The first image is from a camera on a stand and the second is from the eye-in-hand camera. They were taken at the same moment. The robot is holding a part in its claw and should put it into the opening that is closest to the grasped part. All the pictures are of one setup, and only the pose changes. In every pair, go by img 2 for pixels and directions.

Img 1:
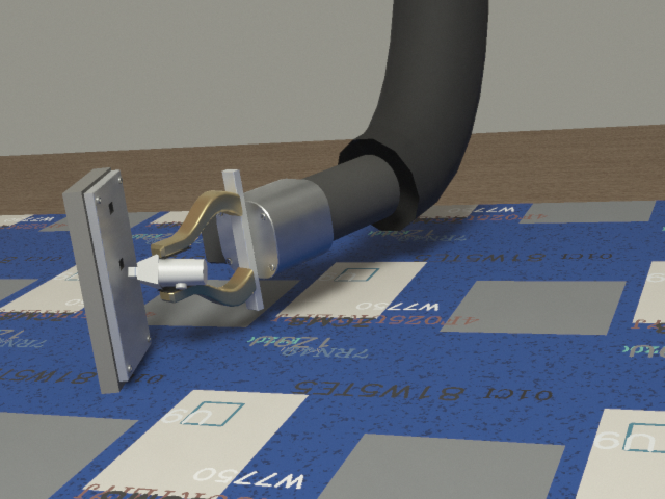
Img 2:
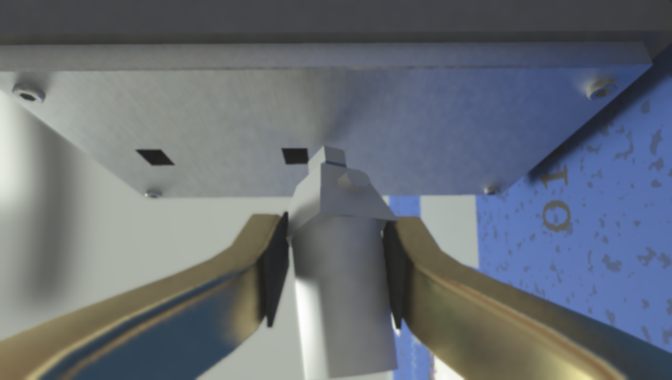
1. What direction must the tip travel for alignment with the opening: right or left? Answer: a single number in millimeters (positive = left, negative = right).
+7.3
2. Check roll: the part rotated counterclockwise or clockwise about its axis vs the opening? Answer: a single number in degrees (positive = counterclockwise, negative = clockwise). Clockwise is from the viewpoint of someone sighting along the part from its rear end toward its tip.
-31
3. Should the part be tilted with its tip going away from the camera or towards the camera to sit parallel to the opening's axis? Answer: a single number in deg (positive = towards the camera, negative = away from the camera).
+3
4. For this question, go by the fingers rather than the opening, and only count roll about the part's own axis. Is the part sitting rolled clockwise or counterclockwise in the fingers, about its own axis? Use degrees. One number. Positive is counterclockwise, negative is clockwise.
-31
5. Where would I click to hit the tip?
(325, 155)
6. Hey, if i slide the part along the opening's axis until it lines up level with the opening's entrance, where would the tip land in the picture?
(325, 146)
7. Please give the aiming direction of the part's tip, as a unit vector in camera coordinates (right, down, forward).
[-0.11, -0.90, 0.42]

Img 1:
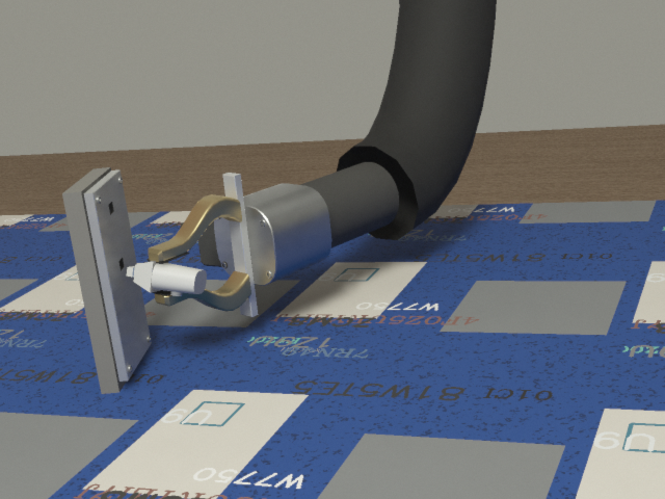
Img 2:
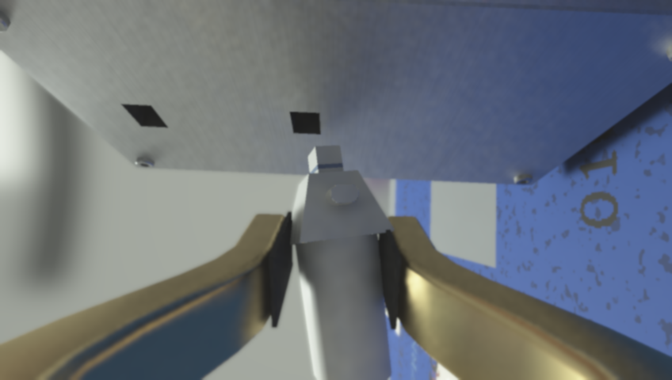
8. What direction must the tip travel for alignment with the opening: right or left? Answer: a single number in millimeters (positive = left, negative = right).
+4.3
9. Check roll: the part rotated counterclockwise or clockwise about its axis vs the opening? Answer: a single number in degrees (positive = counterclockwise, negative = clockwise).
-14
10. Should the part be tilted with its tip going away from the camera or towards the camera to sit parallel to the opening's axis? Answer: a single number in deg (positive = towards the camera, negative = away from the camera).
-13
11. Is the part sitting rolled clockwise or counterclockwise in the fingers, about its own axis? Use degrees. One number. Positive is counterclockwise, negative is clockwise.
-16
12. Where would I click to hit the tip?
(323, 150)
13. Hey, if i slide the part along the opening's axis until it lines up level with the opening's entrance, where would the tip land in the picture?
(324, 131)
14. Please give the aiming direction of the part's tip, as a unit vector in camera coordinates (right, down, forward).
[-0.13, -0.98, 0.15]

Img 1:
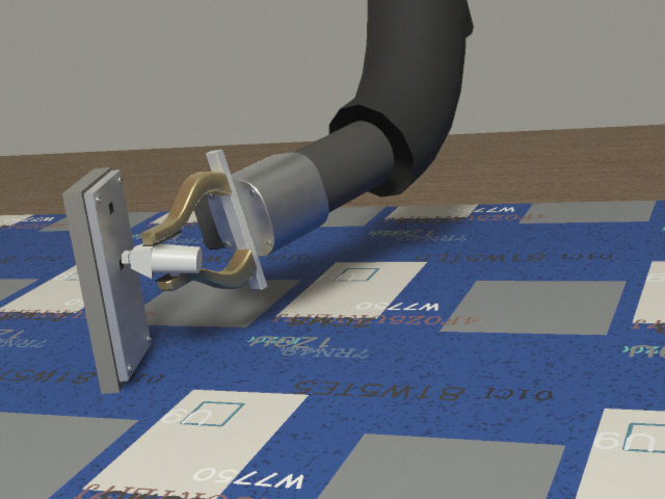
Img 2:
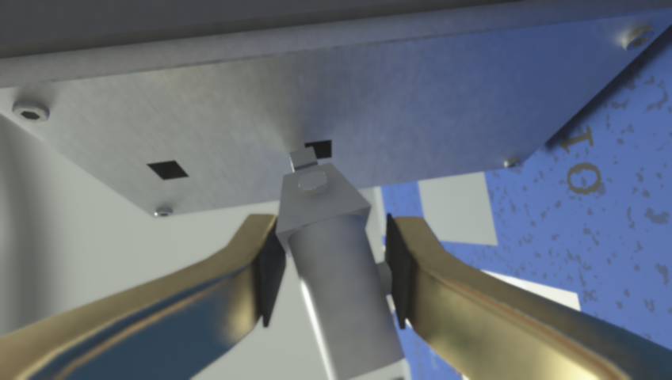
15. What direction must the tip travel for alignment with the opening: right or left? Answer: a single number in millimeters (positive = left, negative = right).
-4.2
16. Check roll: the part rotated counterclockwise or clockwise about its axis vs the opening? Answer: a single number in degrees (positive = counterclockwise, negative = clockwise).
0
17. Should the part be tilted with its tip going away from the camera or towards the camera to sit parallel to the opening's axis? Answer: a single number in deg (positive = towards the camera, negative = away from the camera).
0
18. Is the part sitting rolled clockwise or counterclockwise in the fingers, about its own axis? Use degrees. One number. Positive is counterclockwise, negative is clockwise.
0
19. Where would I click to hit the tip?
(302, 157)
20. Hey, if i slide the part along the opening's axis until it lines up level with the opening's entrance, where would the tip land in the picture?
(301, 151)
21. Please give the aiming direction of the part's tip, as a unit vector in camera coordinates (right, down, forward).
[-0.30, -0.88, 0.37]

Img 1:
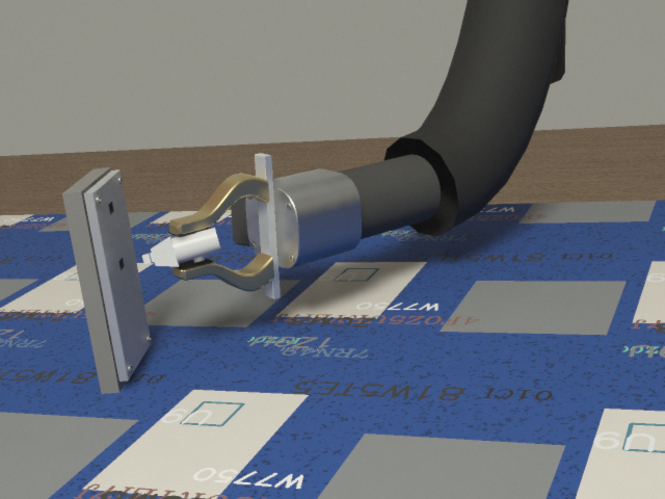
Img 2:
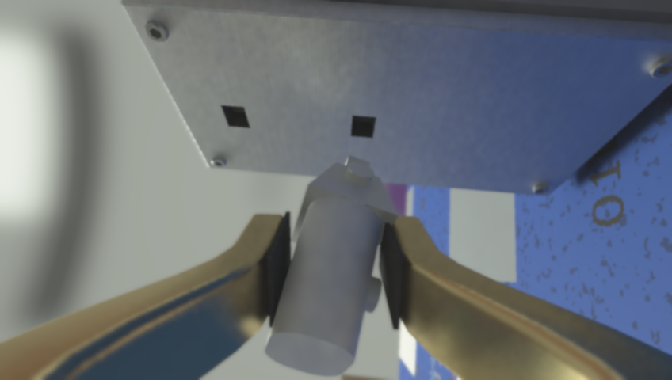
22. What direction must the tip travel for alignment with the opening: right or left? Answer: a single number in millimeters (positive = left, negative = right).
-1.3
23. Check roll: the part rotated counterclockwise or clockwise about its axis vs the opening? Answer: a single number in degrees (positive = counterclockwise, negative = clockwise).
-13
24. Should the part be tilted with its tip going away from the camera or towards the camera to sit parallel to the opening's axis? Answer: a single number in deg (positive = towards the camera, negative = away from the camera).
+13
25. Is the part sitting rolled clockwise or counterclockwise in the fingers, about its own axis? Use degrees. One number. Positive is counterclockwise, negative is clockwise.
-15
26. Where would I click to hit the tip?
(354, 168)
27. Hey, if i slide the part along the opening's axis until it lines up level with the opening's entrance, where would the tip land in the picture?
(358, 126)
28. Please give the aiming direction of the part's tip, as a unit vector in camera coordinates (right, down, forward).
[0.21, -0.71, 0.67]

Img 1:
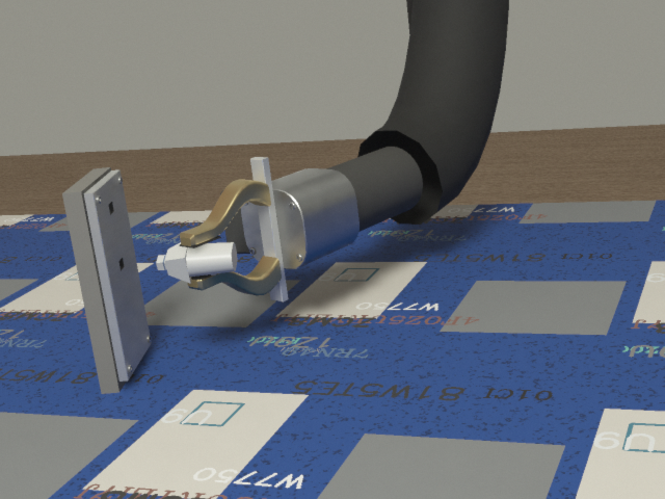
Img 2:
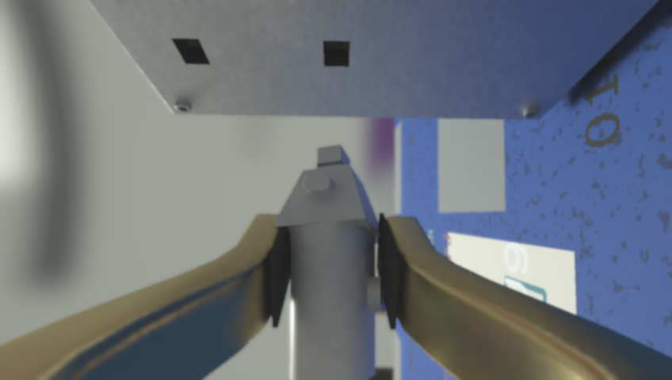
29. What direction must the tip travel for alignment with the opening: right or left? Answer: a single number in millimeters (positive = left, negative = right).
-0.1
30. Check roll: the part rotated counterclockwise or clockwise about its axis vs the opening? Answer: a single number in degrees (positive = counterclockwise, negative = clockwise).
+18
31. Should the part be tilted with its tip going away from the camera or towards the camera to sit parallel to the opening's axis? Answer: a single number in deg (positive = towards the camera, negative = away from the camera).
0
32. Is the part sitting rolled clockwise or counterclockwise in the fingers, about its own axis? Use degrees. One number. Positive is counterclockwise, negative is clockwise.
+18
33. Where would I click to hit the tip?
(334, 153)
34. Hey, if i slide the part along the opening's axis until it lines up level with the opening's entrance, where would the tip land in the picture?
(336, 70)
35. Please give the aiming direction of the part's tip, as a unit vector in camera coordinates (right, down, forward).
[0.00, -0.93, 0.36]

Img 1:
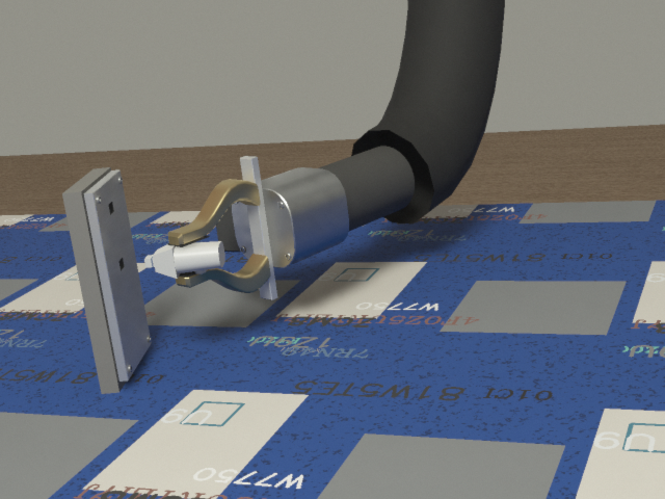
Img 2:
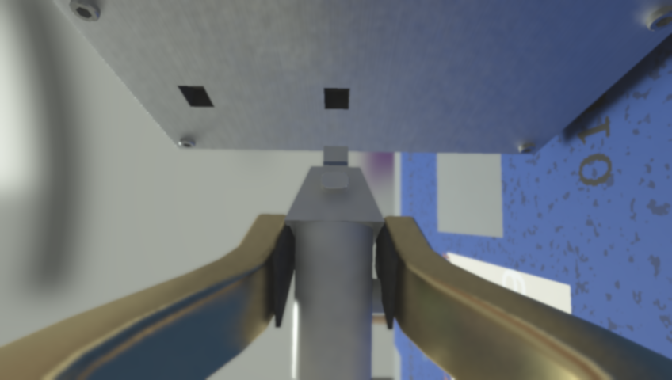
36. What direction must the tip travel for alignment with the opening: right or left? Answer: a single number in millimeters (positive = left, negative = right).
0.0
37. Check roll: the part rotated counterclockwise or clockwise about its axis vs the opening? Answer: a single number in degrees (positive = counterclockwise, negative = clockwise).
0
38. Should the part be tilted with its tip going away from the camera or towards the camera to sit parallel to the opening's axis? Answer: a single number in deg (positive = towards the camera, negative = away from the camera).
0
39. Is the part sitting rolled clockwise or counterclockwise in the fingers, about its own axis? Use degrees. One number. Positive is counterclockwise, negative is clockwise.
0
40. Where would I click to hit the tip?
(335, 153)
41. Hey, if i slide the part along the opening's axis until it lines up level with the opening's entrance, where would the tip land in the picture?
(336, 99)
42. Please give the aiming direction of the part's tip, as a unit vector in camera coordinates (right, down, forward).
[0.02, -0.93, 0.37]
